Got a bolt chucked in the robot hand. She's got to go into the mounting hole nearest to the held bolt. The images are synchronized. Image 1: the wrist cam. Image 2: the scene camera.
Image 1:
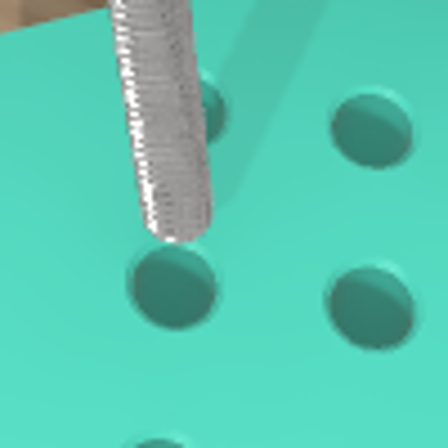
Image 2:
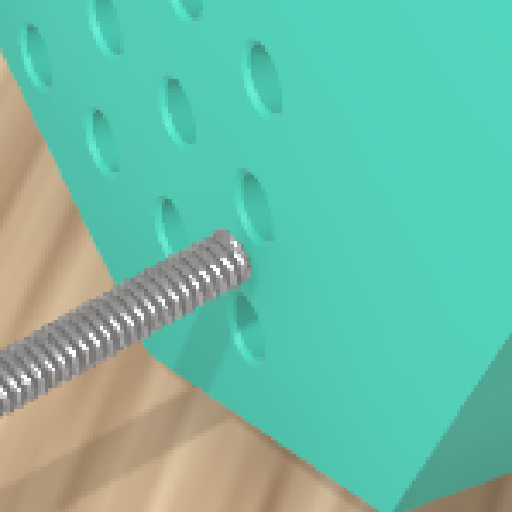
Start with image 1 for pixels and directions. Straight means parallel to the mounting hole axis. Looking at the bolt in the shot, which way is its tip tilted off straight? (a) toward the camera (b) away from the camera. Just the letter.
a
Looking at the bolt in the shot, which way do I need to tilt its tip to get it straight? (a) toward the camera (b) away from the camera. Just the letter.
b
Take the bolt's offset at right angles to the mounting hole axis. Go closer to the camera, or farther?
Closer.
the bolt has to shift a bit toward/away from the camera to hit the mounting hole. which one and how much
toward, 5.1 mm
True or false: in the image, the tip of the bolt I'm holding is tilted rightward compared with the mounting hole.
True
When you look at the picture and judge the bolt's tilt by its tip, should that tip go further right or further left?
The tip should go further left.
